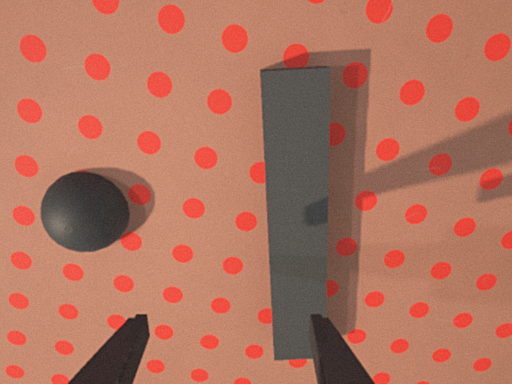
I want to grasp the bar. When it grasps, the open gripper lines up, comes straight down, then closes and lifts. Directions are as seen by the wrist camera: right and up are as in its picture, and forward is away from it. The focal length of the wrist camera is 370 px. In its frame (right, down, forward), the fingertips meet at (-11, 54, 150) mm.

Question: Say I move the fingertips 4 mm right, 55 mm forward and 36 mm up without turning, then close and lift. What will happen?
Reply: A finger hits the bar on the way in.

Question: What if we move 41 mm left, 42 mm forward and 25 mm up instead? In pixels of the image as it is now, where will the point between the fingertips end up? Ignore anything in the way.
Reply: (155, 247)

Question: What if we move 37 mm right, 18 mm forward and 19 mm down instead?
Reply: (312, 353)

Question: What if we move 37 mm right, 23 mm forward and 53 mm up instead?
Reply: (312, 194)

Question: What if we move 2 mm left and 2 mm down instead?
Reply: (223, 329)
